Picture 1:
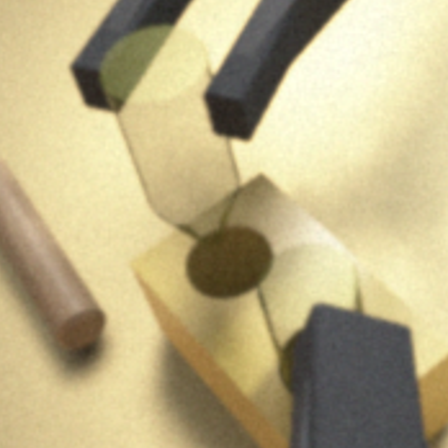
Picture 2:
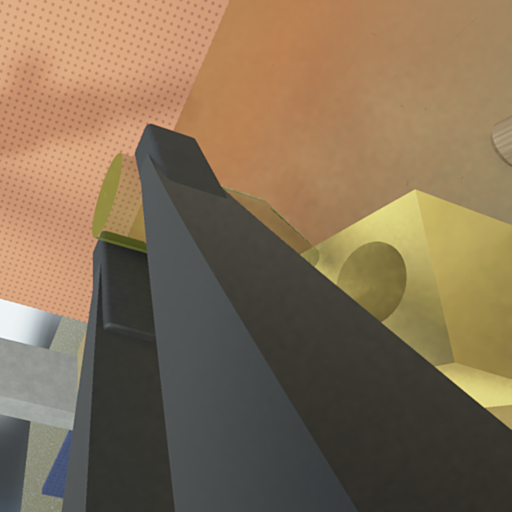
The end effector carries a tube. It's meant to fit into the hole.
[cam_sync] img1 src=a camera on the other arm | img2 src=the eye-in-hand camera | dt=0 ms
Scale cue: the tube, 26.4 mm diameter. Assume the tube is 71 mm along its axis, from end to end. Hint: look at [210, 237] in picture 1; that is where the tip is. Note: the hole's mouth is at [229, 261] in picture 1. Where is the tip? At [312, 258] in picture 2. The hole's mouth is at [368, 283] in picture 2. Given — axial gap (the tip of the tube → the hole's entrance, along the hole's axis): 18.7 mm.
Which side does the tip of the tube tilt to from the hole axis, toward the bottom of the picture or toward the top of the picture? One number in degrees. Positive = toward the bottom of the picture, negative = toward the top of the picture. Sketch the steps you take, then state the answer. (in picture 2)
Tip at [312, 258]
50 mm back along its center line: [171, 215]
If it were straight, that would be at [171, 212]
The difference has a component of 2.6 px toward the bottom of the picture
At about 3.28 px/mm, that's 2.6 / 3.28 = 0.8 mm
Its tail end leans asin(0.8 / 50) = 1° that way, so its tip points toward the top of the picture
Final answer: -1
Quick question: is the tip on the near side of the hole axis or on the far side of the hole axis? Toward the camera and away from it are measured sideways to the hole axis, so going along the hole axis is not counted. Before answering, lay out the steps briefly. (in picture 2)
Picture 2: tip at [312, 258], hole at [368, 283]
Picture 1: tip at [210, 237], hole at [229, 261]
Let g be the gap along the axis, d the offset away from picture 2's camera, and s the offset downward in picture 2
s ≈ -2.1 mm
In picture 2 it looks 17.0 mm out along the axis: 0.75 g + 0.66 d + 0.01 s = 17.0
In picture 1 it looks 8.3 mm out along the axis: 0.61 g - 0.77 d - 0.18 s = 8.3
Solving: g = 18.7 mm, d = 4.5 mm
Final answer: Far side
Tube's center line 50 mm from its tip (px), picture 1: [172, 122]
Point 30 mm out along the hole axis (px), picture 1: [209, 201]
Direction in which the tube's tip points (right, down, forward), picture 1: [0.10, 0.63, 0.77]
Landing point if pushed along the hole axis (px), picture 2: [360, 273]
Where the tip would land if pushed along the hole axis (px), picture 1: [222, 273]
